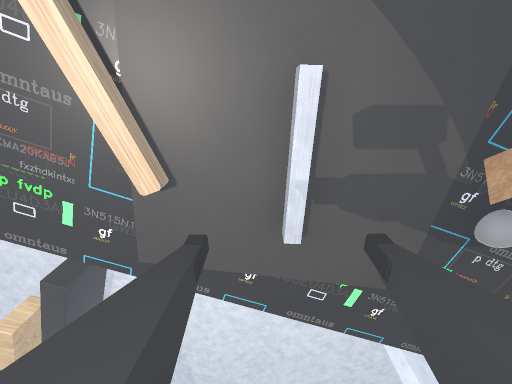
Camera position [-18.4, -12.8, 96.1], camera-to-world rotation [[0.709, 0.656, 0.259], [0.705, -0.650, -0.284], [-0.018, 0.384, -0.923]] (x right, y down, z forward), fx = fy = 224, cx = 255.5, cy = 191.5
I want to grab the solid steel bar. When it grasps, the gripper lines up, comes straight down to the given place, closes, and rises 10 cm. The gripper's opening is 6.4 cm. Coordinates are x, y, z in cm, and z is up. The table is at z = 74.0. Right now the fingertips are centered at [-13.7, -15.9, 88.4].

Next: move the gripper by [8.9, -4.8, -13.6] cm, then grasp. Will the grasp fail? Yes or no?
Yes

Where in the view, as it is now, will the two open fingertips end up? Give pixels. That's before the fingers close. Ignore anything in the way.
[266, 243] and [322, 243]

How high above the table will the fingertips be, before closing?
0.8 cm
